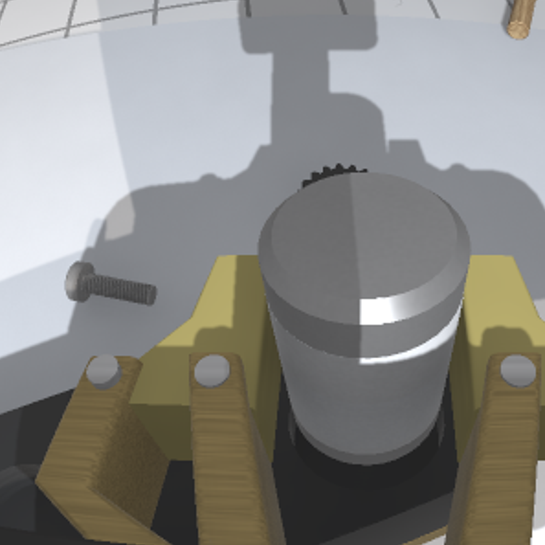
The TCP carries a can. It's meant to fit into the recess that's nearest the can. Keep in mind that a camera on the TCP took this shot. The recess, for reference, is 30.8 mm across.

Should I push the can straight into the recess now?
Yes. It's lined up and straight, so slide it straight in.
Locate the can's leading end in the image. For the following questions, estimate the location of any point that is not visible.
(366, 401)
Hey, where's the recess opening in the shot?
(366, 417)
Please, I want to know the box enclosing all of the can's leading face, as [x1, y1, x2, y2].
[304, 350, 427, 458]
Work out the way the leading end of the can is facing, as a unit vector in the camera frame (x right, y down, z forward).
[0.01, 0.58, 0.82]
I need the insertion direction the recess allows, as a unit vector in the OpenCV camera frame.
[0.00, 0.58, 0.82]
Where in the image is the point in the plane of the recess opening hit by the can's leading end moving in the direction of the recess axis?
(365, 418)
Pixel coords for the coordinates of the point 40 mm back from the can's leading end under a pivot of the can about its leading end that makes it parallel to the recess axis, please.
(366, 248)
